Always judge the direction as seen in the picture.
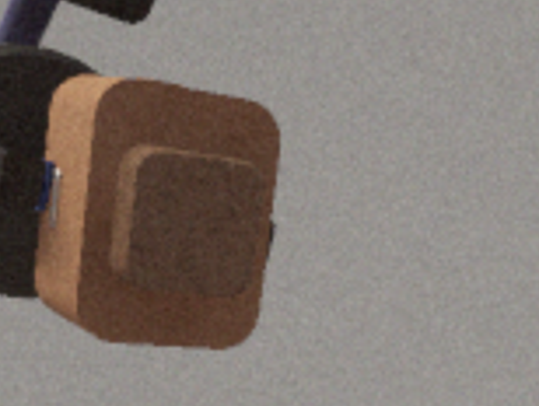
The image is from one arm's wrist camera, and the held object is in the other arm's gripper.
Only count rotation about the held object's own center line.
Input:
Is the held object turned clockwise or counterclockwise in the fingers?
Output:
counterclockwise

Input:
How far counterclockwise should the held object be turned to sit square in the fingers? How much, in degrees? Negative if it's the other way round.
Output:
-7

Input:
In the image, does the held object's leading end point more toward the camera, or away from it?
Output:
toward
